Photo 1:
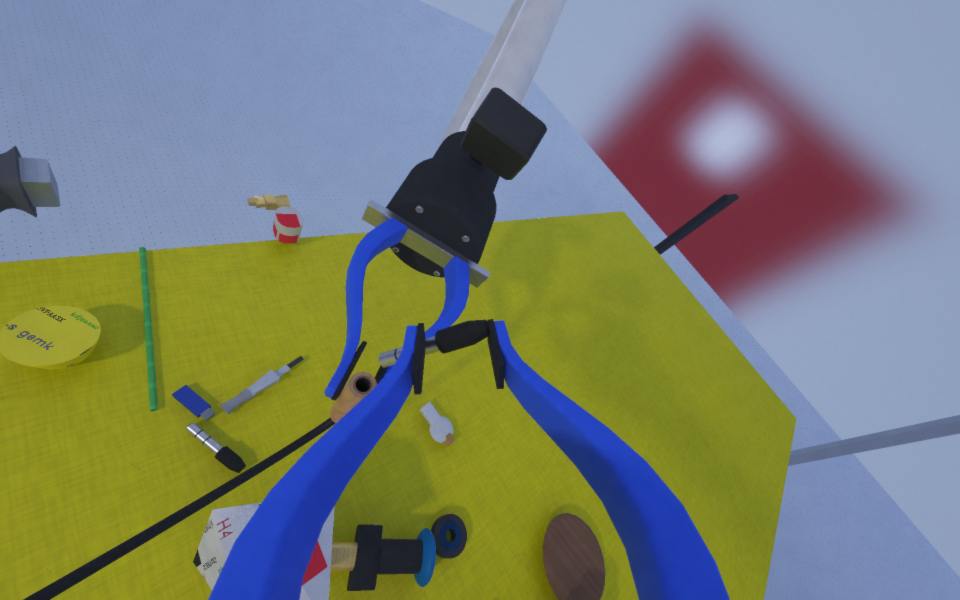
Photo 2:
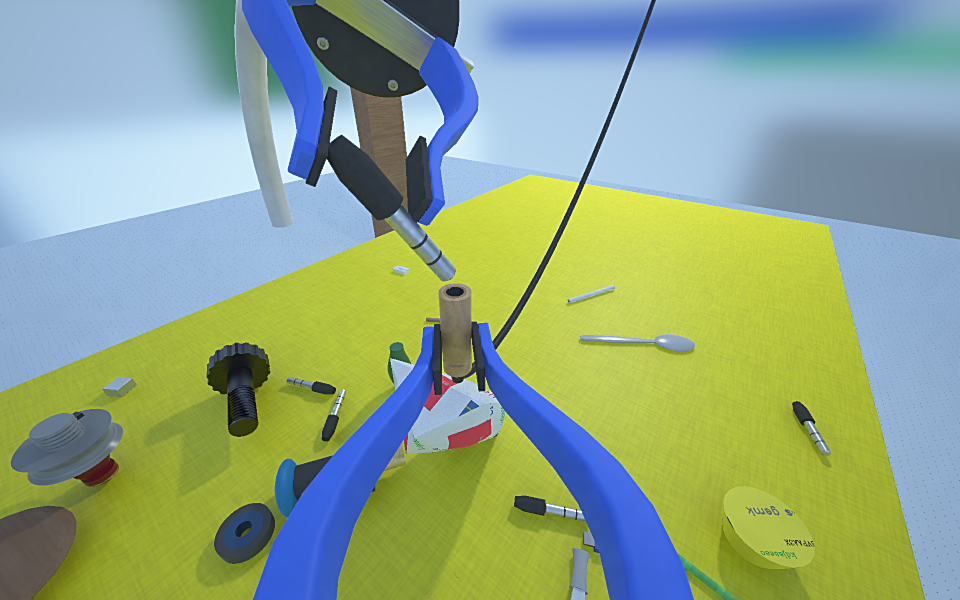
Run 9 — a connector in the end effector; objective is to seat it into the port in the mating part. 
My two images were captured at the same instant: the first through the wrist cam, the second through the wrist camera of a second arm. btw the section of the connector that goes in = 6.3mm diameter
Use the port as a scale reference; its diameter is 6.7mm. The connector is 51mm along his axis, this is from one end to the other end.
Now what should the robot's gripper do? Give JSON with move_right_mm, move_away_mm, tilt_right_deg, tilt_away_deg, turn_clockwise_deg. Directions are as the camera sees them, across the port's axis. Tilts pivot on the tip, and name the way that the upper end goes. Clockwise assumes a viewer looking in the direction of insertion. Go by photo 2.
{"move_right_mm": 1.7, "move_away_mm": 7.9, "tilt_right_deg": 32, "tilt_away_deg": 11, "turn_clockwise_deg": 0}
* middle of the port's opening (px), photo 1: (363,384)
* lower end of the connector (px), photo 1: (381,360)
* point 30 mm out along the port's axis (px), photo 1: (385,355)
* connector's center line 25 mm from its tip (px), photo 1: (430,345)
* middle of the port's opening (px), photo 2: (454,291)
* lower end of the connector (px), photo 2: (449,275)
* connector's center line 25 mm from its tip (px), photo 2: (401,220)
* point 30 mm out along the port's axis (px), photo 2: (452,212)
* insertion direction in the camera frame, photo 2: [0.00, 0.83, 0.55]
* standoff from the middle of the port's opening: 11.4 mm
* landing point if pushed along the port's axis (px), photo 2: (450,304)
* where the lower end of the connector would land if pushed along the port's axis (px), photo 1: (373,371)
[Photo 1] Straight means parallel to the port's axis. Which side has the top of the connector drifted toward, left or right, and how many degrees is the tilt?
Right, 33°
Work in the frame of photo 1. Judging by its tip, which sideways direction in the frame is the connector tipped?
Left
